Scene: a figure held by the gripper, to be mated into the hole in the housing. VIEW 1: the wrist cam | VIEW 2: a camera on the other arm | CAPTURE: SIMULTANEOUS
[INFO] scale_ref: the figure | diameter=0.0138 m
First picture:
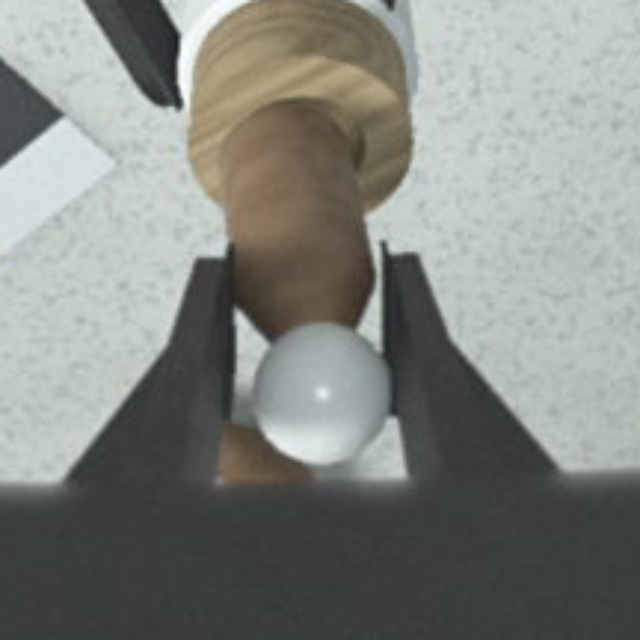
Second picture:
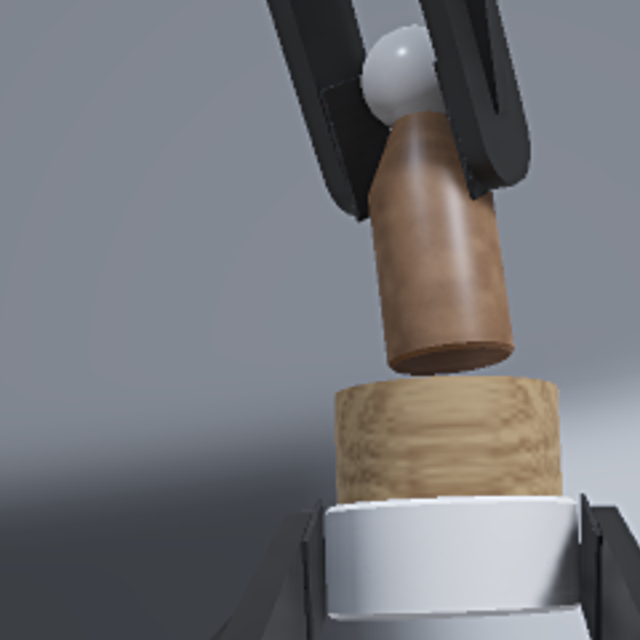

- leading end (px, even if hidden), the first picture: (283, 155)
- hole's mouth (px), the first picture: (300, 148)
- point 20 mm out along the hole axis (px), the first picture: (303, 280)
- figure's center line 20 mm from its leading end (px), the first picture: (305, 288)
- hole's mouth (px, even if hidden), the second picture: (446, 393)
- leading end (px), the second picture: (451, 362)
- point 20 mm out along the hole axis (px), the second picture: (439, 215)
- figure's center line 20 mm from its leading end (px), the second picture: (429, 187)
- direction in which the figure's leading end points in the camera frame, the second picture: [0.13, 0.97, -0.19]
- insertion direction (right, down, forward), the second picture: [0.04, 0.99, -0.15]
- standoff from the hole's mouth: 3.0 mm
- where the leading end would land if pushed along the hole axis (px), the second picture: (452, 389)
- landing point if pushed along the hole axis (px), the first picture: (283, 137)
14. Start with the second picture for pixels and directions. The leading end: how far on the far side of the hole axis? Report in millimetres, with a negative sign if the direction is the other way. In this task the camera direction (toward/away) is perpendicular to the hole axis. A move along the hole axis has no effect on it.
-2.3
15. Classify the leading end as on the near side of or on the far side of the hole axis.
near side
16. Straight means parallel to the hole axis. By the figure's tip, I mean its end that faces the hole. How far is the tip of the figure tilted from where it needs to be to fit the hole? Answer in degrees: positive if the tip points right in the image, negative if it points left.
+5°
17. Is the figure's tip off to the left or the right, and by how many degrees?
The right, 5°
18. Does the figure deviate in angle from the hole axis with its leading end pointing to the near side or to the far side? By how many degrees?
2° to the near side
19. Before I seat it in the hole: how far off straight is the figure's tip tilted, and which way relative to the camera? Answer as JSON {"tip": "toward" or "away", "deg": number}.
{"tip": "toward", "deg": 2}
